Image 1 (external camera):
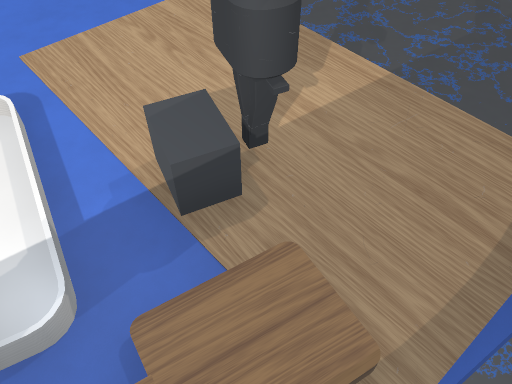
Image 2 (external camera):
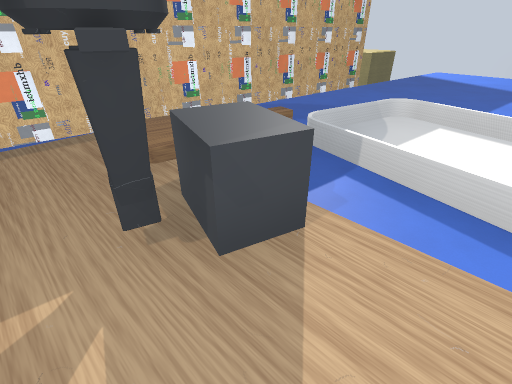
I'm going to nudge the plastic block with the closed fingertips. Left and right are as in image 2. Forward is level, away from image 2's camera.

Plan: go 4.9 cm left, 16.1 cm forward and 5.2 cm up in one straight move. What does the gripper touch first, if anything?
Nothing
